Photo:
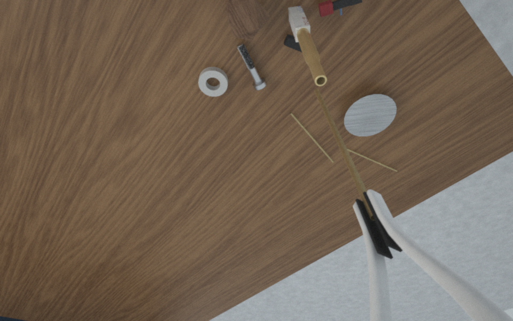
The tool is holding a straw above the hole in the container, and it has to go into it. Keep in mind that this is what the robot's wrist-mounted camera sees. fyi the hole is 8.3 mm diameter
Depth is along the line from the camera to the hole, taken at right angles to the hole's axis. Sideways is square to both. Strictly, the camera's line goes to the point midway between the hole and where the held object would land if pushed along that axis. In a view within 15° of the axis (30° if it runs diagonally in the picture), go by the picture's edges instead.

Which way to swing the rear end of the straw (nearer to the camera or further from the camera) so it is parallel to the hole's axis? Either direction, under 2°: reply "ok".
Further
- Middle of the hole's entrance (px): [320, 80]
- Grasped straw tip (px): [316, 90]
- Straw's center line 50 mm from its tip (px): [327, 115]
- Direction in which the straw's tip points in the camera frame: [-0.01, -0.57, 0.82]
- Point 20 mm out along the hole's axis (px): [325, 92]
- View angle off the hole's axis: 32°
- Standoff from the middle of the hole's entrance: 15 mm
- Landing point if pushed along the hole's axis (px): [313, 82]
